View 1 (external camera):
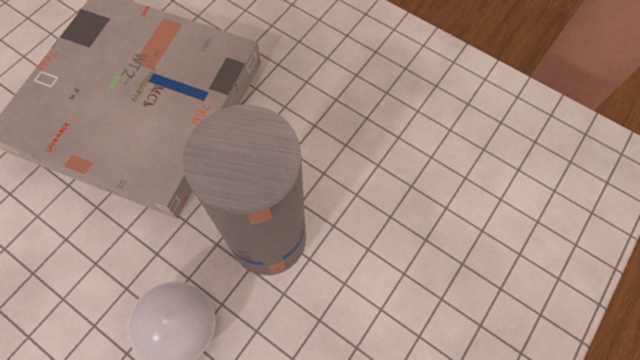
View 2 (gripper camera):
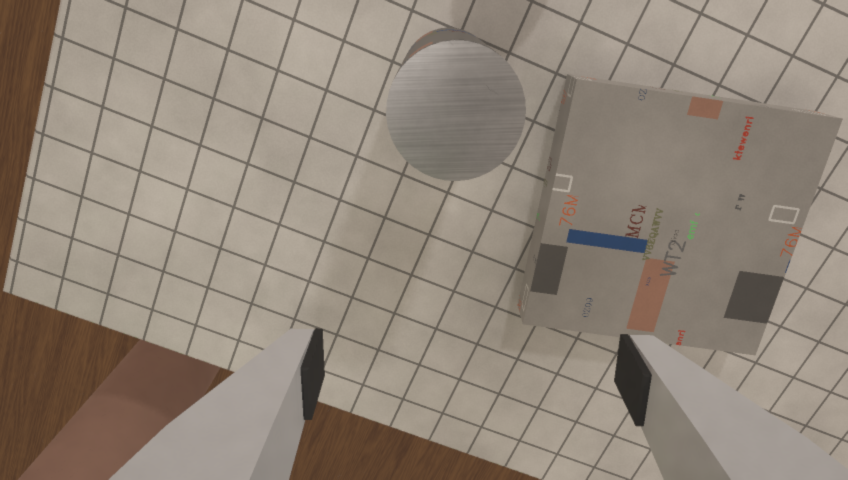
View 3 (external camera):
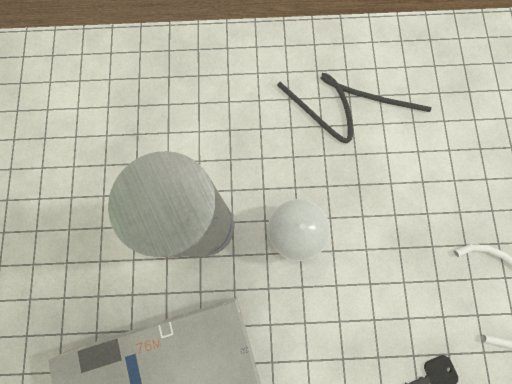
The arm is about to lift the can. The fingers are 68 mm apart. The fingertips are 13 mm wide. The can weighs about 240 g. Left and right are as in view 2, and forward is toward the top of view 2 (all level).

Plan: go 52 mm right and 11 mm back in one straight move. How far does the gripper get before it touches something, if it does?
All the way
